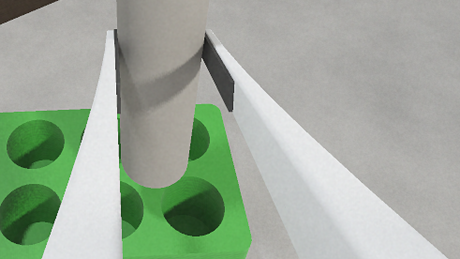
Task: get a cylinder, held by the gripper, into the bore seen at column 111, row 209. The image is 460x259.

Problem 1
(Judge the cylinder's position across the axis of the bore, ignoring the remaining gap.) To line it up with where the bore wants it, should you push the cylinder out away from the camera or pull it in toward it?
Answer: Pull in
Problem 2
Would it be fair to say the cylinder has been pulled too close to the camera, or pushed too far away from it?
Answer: pushed
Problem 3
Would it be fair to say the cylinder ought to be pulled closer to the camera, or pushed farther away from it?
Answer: pulled
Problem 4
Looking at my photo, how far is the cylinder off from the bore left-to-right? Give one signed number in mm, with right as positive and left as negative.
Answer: +16.5 mm
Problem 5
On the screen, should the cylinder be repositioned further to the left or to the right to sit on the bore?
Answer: It should be repositioned further to the left.
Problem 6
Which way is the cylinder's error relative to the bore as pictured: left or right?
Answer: Right
